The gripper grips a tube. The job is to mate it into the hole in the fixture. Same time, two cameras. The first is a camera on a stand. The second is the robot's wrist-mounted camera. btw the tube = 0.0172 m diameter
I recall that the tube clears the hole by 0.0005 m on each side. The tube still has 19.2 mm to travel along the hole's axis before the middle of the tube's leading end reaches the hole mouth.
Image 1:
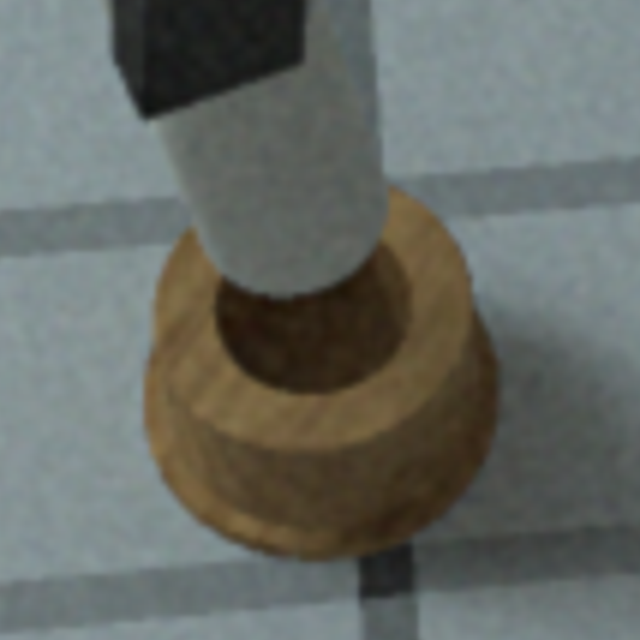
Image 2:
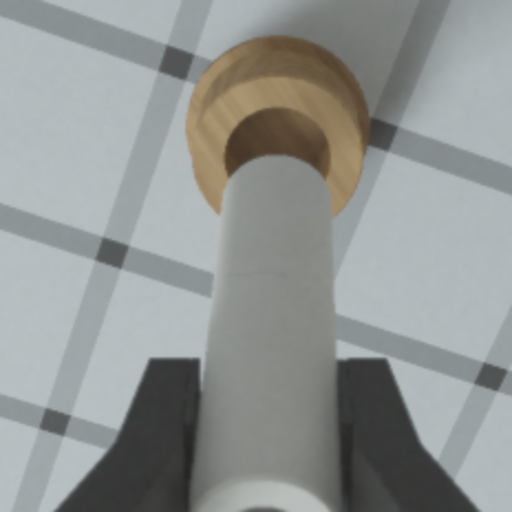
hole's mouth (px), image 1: (313, 307)
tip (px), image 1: (293, 208)
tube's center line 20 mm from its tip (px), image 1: (252, 103)
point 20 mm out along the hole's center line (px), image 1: (303, 199)
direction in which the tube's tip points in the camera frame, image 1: [0.04, 0.53, 0.85]
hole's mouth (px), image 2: (277, 158)
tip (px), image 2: (276, 204)
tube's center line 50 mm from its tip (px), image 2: (269, 391)
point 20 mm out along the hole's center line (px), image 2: (277, 200)
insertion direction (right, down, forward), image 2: [-0.01, -0.41, 0.91]
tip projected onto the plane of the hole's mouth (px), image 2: (277, 164)
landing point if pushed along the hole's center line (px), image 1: (303, 310)
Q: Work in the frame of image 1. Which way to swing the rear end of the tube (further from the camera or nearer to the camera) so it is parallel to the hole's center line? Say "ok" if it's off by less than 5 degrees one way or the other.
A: ok
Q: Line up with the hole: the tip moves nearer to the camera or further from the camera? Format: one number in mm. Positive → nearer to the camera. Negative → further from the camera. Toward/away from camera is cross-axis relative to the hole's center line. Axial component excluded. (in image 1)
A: -0.2
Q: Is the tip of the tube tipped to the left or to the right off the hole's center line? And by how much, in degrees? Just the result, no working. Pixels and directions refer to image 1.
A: right, 7 degrees
